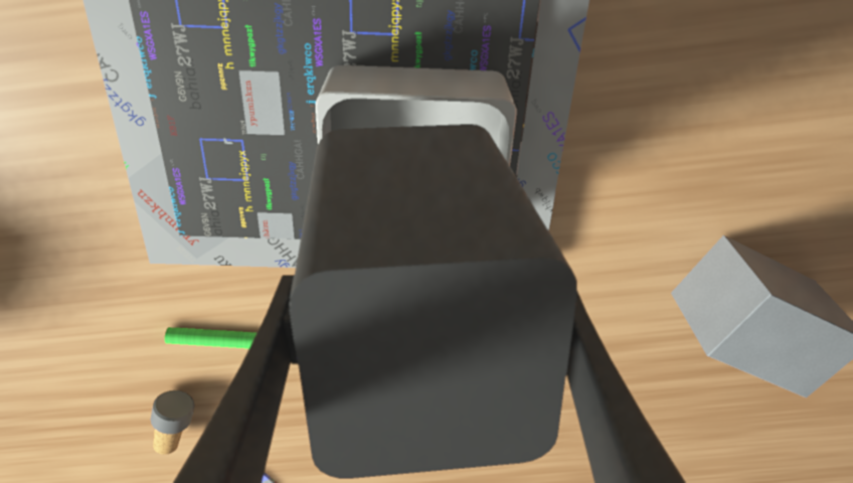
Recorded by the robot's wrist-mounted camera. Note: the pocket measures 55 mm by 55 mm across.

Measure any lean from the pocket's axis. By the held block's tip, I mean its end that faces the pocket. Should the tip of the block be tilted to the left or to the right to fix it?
The tip should be tilted to the right.
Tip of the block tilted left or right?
Left
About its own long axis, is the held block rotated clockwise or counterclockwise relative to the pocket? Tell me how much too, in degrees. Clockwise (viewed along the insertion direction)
3° counterclockwise
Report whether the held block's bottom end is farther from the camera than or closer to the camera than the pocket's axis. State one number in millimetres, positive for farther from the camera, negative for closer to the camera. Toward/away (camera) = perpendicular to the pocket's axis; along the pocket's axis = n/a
-0.3
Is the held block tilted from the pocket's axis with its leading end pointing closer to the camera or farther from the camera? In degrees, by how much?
4° farther
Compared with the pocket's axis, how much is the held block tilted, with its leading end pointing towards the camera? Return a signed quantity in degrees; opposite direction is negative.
-4
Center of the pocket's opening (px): (414, 186)
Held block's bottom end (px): (407, 208)
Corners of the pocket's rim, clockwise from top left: (319, 96), (513, 103), (493, 262), (328, 257)
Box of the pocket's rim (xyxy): [319, 96, 513, 262]
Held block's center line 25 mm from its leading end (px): (414, 250)
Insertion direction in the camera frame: [-0.01, -0.54, 0.84]
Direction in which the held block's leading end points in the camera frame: [-0.10, -0.48, 0.87]
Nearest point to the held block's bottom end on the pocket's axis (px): (413, 209)
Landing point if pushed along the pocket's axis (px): (408, 185)
